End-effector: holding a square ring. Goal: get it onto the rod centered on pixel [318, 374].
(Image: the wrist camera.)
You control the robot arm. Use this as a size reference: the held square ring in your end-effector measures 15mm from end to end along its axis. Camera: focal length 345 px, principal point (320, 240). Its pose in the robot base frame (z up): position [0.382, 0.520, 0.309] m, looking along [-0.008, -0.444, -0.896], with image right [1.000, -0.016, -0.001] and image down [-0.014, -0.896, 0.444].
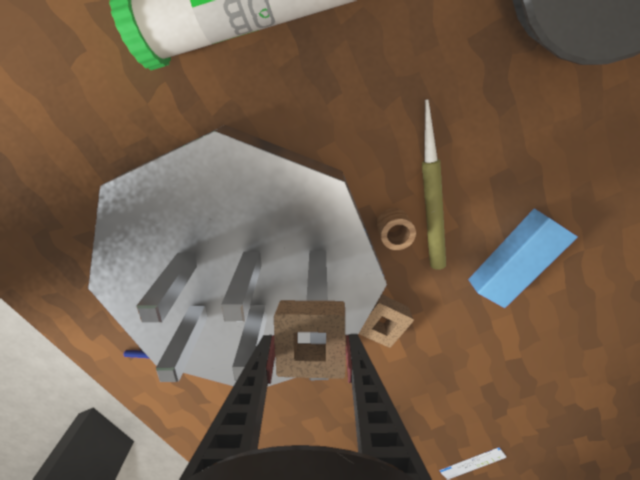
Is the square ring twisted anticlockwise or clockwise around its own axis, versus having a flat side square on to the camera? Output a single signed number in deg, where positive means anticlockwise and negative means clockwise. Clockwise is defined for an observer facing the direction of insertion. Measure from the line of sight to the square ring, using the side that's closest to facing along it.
8.5
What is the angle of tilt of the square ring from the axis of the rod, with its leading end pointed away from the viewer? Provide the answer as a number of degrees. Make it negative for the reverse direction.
11.7
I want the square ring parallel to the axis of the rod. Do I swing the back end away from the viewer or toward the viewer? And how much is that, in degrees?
11.7 degrees away
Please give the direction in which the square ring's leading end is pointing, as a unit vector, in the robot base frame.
[0.05, -0.20, -0.98]
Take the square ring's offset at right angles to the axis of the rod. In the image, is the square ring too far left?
Yes
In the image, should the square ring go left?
No
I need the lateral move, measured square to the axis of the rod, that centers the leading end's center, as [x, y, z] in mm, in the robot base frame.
[2.4, -35.5, 0.0]
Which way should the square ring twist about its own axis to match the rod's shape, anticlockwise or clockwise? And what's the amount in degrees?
0.0 degrees
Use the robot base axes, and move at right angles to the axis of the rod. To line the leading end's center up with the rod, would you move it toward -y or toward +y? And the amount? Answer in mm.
35.5 mm -y
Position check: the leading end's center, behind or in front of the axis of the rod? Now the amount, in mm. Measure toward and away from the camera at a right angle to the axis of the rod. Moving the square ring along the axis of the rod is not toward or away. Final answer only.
35.4 mm in front
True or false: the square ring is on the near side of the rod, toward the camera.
True
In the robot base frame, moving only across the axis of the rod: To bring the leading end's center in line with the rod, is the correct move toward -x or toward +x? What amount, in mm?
2.4 mm +x
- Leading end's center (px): (312, 330)
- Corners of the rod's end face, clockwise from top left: (310, 368), (326, 368), (326, 380), (311, 380)
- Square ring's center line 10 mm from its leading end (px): (310, 341)
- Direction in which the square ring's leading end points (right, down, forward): [0.05, -0.25, 0.97]
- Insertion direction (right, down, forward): [0.00, -0.44, 0.90]
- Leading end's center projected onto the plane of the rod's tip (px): (312, 323)
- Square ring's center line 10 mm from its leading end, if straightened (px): (312, 344)
